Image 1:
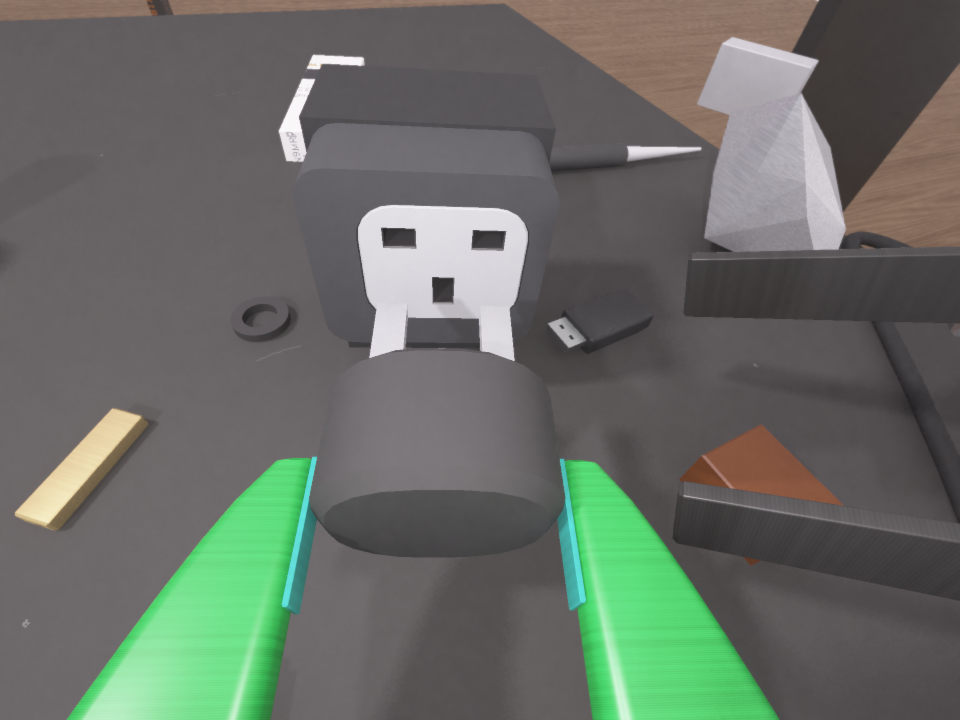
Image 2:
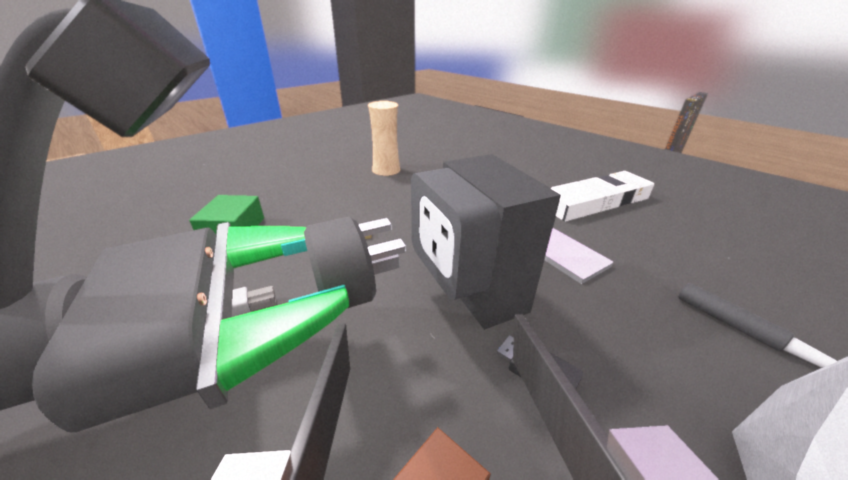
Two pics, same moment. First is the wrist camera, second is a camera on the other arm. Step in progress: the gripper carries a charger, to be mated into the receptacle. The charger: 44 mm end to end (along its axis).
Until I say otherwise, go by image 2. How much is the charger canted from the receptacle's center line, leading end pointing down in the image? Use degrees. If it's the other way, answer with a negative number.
-0.7

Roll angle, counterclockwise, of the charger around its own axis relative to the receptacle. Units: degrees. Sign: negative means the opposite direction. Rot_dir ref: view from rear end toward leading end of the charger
0.0

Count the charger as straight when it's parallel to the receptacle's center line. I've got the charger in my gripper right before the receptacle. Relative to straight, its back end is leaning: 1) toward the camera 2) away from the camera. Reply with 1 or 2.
2

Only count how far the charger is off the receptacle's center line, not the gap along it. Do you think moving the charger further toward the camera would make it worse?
No
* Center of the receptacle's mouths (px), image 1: (443, 269)
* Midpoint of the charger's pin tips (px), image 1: (443, 337)
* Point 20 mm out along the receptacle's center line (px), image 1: (444, 325)
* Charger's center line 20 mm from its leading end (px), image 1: (441, 410)
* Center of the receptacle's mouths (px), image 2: (434, 236)
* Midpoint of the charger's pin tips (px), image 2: (397, 248)
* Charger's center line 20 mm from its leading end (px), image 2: (361, 258)
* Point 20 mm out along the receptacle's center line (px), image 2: (401, 245)
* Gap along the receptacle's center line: 22.0 mm
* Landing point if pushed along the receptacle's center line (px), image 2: (434, 239)
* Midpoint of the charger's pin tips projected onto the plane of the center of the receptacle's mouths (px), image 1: (442, 276)

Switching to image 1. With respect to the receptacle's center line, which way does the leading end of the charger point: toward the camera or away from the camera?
Toward

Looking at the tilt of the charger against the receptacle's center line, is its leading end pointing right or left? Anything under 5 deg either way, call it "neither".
neither
